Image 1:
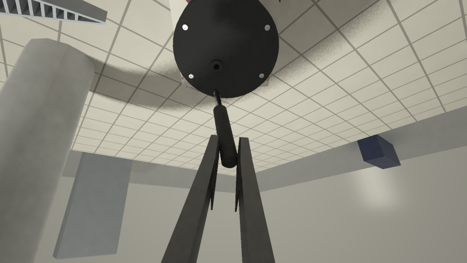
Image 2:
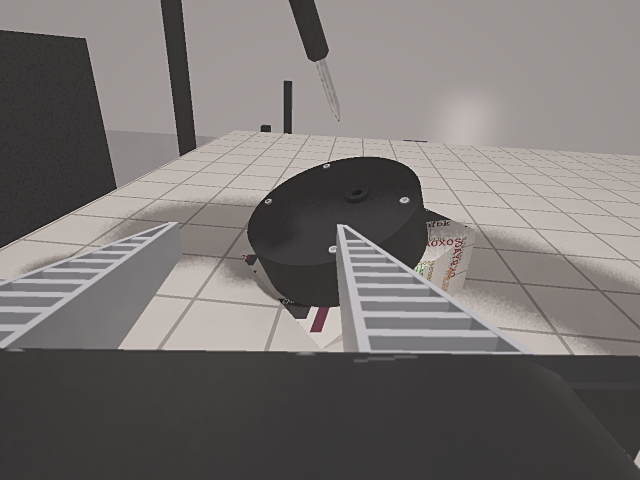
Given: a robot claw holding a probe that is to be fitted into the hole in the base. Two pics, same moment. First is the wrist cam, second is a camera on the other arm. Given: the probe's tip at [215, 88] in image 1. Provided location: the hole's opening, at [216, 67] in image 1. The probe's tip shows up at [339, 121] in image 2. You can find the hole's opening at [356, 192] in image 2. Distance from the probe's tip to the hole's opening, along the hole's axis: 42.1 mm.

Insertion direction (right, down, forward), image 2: [0.29, 0.75, 0.60]
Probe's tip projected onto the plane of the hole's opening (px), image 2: [358, 191]
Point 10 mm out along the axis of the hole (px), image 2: [352, 177]
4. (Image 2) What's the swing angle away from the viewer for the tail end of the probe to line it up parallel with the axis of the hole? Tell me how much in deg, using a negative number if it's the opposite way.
-5.9
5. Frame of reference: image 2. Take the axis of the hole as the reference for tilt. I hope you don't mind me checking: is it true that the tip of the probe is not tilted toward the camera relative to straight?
No
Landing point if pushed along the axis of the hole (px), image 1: [215, 68]
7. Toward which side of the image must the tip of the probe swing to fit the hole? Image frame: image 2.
Left
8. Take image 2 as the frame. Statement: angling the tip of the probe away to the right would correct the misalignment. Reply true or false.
false
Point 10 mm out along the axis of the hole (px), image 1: [216, 71]
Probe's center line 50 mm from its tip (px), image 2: [304, 9]
